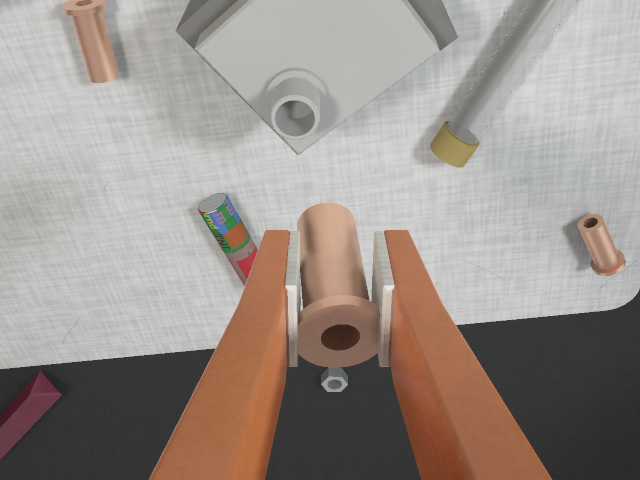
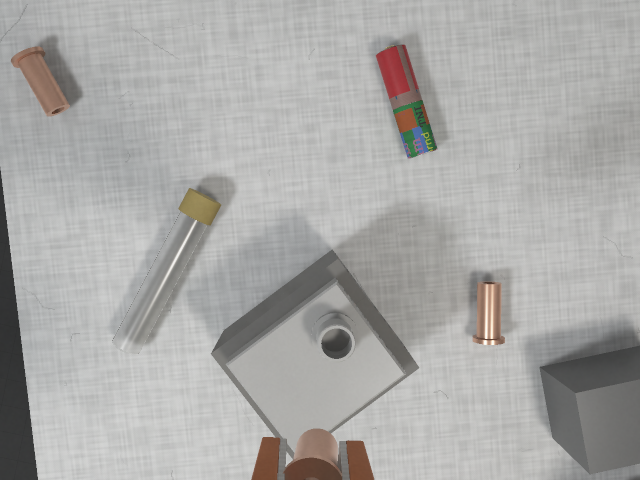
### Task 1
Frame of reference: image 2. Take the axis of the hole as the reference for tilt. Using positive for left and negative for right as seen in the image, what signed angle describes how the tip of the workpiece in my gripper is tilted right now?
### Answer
-4.1°
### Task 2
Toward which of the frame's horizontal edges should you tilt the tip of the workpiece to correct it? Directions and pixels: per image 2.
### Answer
Toward the top edge
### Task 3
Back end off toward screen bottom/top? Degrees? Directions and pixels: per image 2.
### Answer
Toward screen top, 3.1°
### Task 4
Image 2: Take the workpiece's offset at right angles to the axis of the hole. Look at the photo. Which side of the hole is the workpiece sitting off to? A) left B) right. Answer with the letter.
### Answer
A
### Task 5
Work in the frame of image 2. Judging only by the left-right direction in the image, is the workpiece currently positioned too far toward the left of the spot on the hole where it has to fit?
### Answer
Yes
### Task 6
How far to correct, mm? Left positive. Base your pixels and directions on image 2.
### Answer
-9.0 mm
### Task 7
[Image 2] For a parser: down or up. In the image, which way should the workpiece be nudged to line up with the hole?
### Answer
up
